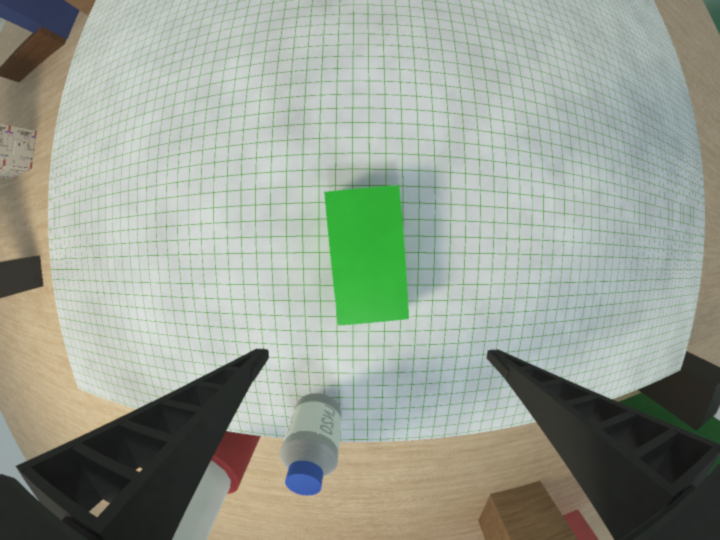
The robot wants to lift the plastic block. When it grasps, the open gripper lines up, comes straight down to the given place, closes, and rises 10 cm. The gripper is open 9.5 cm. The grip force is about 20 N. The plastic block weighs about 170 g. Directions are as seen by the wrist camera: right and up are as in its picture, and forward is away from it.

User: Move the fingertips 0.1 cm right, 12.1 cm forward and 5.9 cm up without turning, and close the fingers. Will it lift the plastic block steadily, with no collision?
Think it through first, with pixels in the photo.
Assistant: Open fingertips: [313, 241] and [427, 243]
Their height above the table: 0.8 cm
Way in: clear.
The fingers overlap it by 2.4 cm from their tips.
Width at the pads: 5.6 cm
Once gripped, the pads press on it about 5° from head-on.
Weight: about 170 g
Center of mass: [367, 254], 1.0 cm horizontally from the middle of where it's gripped
The pads can hold that.
Answer: Yes.

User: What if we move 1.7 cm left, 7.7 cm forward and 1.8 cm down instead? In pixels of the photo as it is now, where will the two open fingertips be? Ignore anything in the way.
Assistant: [280, 347] and [416, 350]

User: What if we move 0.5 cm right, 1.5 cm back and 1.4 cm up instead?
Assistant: [268, 329] and [514, 329]

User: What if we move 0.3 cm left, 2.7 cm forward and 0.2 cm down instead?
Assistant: [279, 342] and [460, 344]

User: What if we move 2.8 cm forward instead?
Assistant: [285, 338] and [465, 340]

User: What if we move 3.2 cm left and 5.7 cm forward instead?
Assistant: [248, 325] and [399, 331]

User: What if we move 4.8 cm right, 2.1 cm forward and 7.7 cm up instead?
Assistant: [378, 184] and [544, 199]

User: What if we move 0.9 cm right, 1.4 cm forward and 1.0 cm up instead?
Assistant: [294, 324] and [491, 324]

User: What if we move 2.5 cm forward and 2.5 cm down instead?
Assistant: [286, 384] and [464, 384]
